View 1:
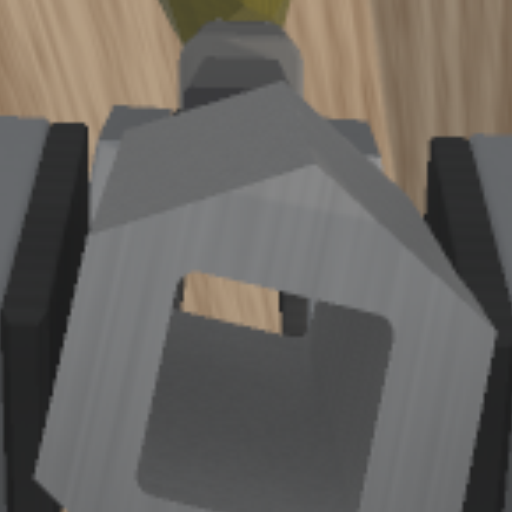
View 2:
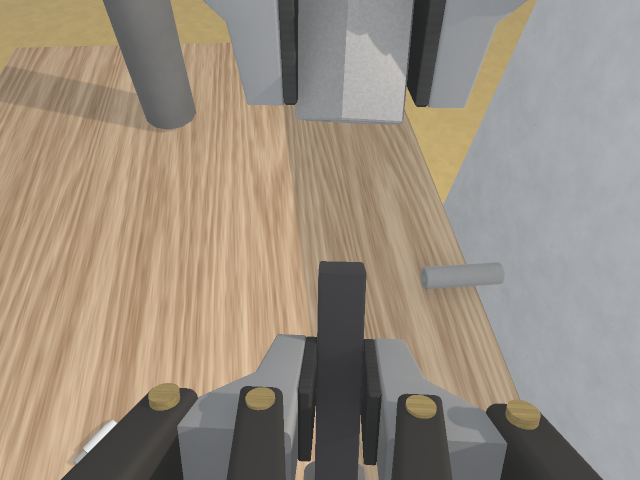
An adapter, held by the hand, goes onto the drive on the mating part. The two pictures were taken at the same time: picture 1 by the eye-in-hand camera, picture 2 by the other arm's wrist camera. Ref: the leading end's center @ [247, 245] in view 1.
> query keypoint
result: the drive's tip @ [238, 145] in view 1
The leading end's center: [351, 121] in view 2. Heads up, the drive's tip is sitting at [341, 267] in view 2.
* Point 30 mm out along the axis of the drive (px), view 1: [235, 197]
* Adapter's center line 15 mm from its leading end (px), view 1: [255, 315]
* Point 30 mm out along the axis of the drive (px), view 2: [346, 116]
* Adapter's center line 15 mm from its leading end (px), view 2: [356, 33]
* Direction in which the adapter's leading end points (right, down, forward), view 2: [-0.04, 0.96, 0.26]
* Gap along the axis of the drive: 28.7 mm
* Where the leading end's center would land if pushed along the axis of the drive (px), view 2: [346, 271]
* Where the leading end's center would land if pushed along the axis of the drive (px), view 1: [247, 183]

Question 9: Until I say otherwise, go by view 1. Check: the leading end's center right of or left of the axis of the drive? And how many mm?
0.8 mm right

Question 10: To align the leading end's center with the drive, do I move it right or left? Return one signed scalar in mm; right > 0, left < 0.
-0.8

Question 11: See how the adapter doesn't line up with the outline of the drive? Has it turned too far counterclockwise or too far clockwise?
clockwise

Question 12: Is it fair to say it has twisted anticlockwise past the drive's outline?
No

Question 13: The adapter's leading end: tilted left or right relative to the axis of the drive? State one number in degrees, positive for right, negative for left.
-1

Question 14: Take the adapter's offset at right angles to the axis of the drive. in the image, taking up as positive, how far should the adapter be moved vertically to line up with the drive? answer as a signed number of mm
+3.1 mm

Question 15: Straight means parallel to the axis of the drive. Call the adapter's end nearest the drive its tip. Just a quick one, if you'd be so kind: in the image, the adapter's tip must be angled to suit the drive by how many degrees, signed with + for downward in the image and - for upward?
+4°

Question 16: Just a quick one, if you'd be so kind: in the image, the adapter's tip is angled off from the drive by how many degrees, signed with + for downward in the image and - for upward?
-4°
